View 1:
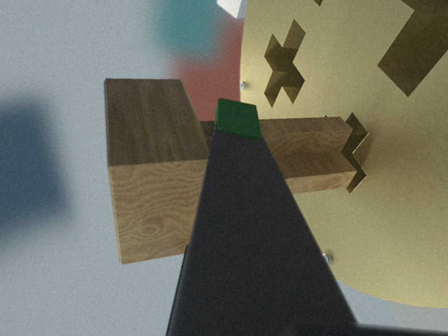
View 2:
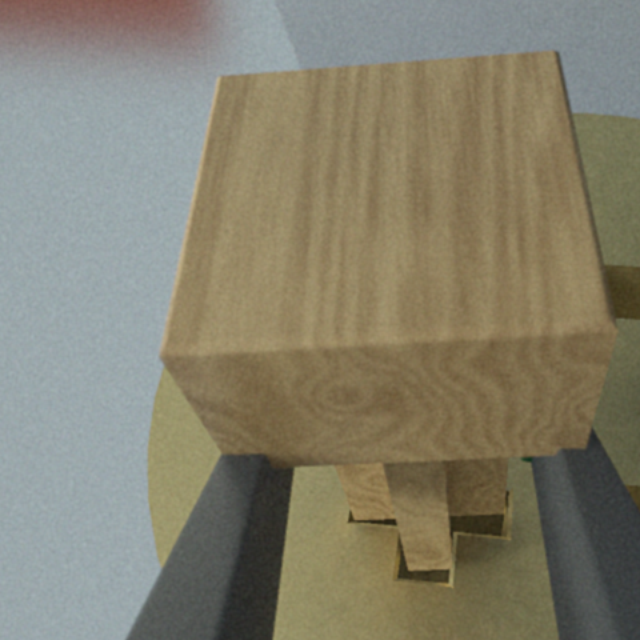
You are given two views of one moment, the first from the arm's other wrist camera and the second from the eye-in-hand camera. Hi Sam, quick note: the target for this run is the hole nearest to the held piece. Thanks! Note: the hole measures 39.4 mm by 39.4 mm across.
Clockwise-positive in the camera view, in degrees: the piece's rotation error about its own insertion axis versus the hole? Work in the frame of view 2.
-7.7°
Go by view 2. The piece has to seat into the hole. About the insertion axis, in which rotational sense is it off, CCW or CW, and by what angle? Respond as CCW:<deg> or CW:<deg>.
CCW:7.7
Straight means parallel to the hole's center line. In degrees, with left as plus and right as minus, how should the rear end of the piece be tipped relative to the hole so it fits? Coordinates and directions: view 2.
-2.2°
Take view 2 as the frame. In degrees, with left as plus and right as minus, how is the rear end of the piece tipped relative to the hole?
+2.2°
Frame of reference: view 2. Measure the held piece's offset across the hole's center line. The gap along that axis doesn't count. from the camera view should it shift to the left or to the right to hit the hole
to the right
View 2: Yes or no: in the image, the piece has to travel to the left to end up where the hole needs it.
No
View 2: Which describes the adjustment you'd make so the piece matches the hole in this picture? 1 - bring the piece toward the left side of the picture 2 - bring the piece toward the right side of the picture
2
